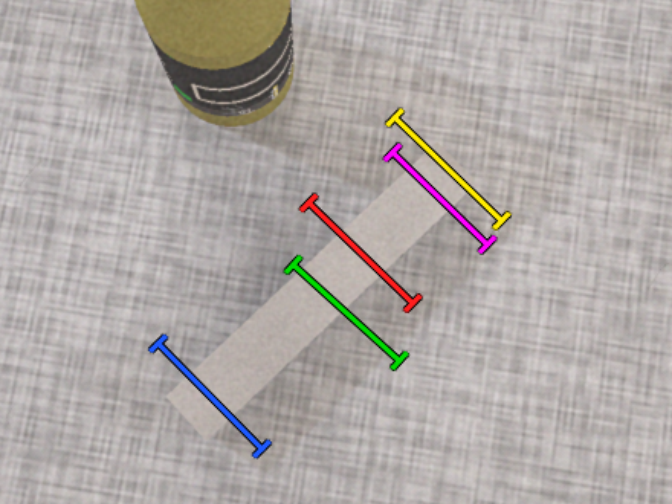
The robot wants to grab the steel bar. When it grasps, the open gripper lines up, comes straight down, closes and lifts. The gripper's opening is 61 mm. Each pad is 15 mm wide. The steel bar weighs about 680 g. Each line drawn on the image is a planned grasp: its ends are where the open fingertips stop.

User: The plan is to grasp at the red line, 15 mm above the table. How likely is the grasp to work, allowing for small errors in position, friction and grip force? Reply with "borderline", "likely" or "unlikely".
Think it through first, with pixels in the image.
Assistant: Open fingertips: [308, 202] and [412, 303]
Way in: clear.
The fingers overlap it by 9 mm from their tips.
Width at the pads: 24 mm
Once gripped, the pads press on it head-on.
Weight: about 680 g
Center of mass: [324, 290], 22 mm horizontally from the middle of where it's gripped
The pads can hold that.
Answer: likely
